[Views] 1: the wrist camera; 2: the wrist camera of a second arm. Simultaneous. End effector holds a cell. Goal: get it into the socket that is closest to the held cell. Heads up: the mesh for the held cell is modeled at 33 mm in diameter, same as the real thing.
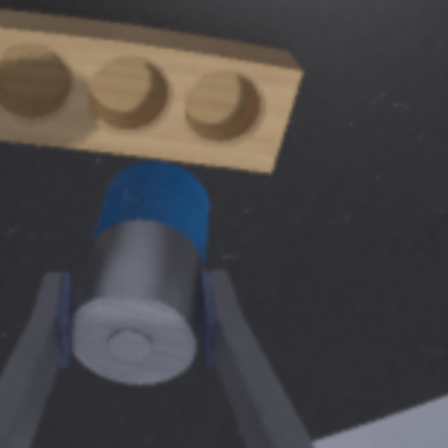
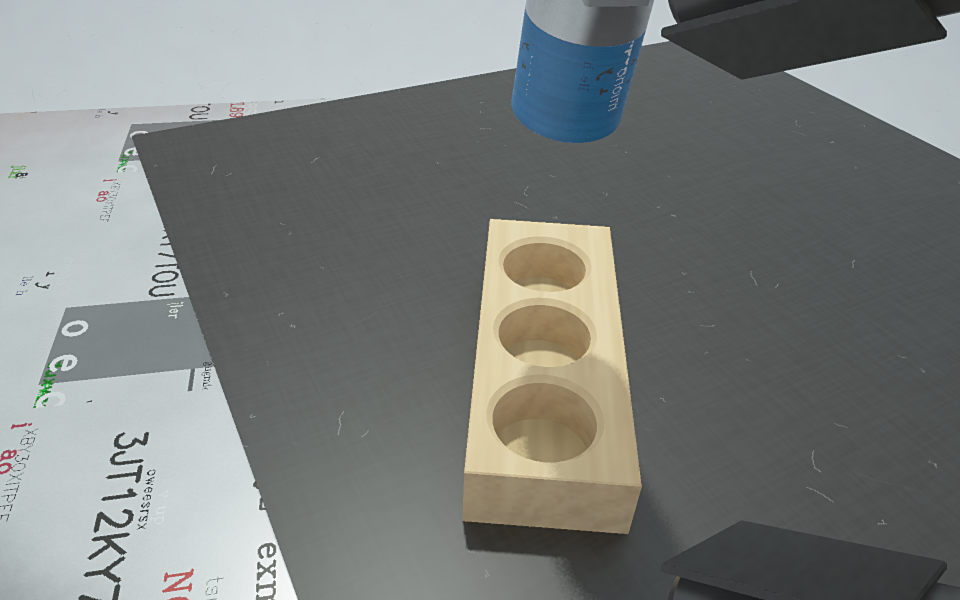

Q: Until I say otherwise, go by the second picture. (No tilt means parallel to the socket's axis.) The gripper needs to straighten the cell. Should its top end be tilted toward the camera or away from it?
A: away

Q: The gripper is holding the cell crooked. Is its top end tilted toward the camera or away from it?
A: toward

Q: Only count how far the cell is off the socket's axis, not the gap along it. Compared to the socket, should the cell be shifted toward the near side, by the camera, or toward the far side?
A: Toward the near side, 5.3 mm.

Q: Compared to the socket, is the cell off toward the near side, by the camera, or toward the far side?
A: Toward the far side, 5.3 mm.

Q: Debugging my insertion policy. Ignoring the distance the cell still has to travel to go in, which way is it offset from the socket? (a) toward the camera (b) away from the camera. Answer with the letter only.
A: b

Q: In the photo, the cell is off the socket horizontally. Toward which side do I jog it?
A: The right side

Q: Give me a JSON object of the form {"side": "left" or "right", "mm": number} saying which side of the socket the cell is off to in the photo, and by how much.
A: {"side": "left", "mm": 1.8}

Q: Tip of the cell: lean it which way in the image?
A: Right

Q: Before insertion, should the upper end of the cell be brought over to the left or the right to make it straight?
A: left
